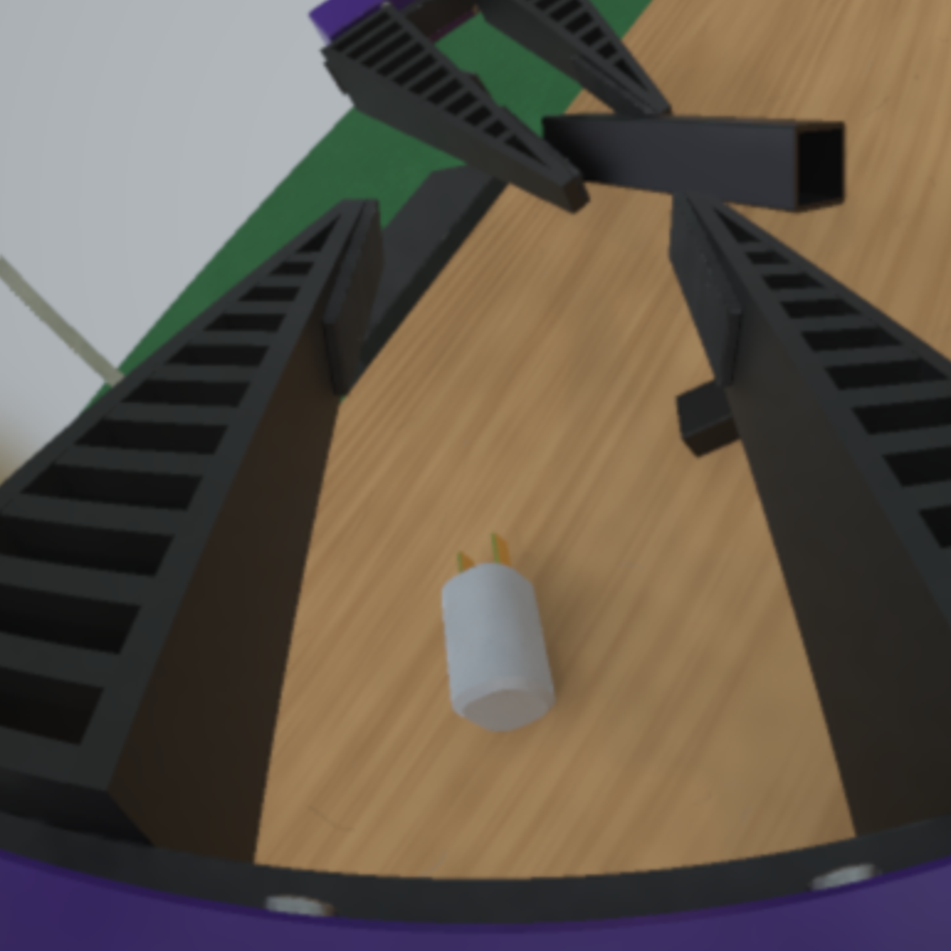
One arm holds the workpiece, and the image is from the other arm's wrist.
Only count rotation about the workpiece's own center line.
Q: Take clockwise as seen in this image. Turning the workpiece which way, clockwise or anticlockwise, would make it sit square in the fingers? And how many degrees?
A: 32 degrees anticlockwise
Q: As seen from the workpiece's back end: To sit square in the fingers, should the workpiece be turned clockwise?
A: Yes
